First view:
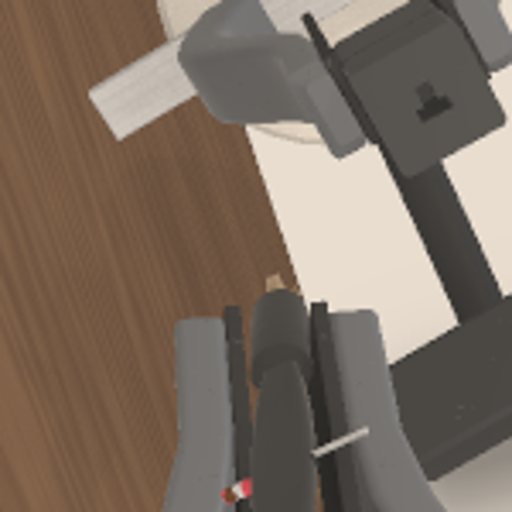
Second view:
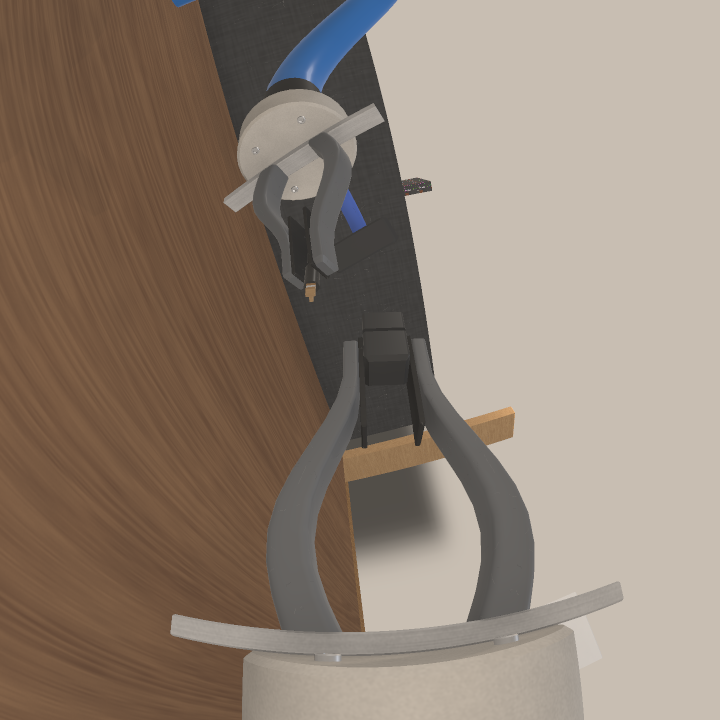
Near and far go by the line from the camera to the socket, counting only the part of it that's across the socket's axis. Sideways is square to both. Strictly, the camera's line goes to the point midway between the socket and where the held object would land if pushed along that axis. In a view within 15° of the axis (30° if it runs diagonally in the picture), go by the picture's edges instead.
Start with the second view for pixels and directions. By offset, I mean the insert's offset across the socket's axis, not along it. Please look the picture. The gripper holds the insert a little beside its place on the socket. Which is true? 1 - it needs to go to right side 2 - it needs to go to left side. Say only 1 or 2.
1
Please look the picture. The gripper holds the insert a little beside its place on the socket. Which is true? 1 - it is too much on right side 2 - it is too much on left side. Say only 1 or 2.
2
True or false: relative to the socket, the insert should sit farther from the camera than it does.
True
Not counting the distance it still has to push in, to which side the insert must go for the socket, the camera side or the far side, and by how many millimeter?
To the far side, 7 mm.
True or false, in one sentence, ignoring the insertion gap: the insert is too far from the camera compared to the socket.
False, it is not too far from the camera.
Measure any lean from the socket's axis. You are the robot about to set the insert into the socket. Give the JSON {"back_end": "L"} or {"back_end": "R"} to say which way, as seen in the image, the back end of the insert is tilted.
{"back_end": "L"}
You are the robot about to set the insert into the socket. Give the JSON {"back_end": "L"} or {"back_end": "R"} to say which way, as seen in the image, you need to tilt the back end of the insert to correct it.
{"back_end": "R"}
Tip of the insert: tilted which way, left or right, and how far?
2° to the right
